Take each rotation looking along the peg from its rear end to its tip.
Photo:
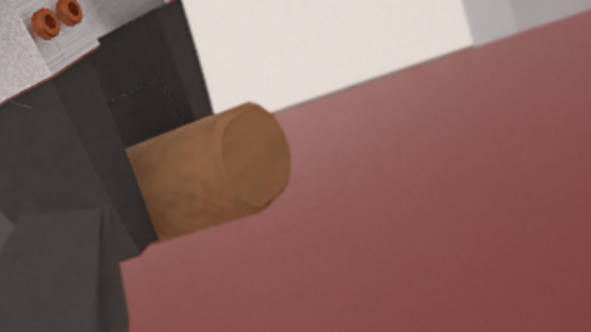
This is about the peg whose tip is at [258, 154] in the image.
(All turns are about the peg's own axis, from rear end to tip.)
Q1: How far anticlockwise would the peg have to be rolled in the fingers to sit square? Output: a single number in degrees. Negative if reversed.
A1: -4.9
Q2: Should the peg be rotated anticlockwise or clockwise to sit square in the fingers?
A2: clockwise
